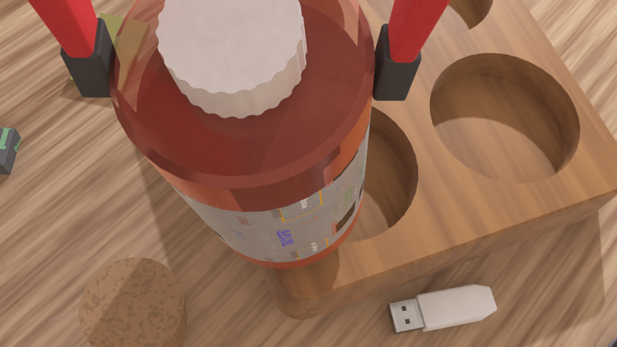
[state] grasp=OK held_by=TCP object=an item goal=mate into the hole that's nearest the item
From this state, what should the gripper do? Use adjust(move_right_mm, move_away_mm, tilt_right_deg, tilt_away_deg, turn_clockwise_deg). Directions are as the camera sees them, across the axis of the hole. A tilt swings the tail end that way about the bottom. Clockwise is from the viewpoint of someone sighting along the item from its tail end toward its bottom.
adjust(17.7, 19.5, 6, 10, 0)

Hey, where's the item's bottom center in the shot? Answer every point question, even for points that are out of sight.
[284, 192]

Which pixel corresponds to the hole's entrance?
[337, 165]

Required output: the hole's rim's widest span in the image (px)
164

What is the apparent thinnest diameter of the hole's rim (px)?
144

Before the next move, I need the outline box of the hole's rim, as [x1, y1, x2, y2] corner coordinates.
[255, 96, 418, 242]

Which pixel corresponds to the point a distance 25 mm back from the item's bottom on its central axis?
[278, 171]

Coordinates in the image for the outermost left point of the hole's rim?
[256, 149]

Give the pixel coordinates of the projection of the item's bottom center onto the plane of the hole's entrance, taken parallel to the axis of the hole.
[283, 200]

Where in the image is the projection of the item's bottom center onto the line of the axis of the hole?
[339, 157]
